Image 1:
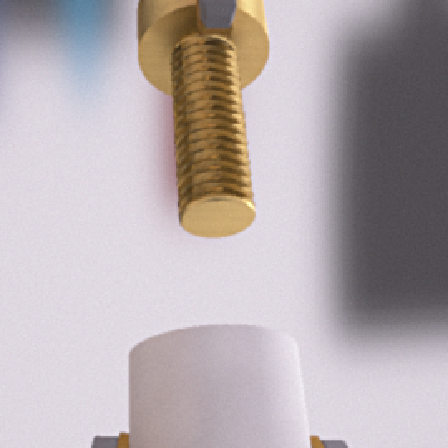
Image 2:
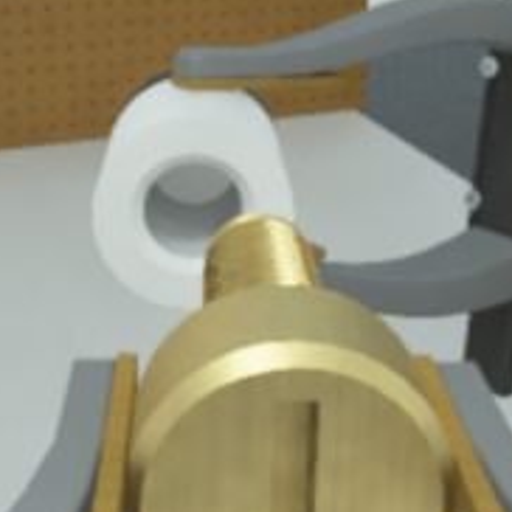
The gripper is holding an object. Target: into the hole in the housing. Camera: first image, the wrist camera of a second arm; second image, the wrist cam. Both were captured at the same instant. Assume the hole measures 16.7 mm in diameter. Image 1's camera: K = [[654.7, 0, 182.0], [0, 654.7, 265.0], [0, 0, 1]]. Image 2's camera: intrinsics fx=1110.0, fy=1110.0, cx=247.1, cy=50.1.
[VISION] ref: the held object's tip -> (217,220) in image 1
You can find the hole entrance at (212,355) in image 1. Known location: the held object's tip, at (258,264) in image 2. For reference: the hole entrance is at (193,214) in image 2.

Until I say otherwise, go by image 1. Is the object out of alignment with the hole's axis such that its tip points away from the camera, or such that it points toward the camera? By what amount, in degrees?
0°

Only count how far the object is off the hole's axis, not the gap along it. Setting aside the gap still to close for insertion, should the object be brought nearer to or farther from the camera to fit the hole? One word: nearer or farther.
farther

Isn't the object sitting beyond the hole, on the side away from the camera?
No

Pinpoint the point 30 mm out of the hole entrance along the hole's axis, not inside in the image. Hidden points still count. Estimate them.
(203,222)

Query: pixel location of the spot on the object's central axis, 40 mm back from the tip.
(204,69)

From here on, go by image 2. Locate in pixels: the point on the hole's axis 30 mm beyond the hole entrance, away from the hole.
(192,286)

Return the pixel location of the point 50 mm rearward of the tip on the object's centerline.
(285,455)

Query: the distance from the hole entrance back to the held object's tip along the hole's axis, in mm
25.1 mm

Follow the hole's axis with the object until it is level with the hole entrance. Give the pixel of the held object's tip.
(250,207)

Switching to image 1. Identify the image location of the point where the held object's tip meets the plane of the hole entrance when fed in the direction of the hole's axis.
(227,338)
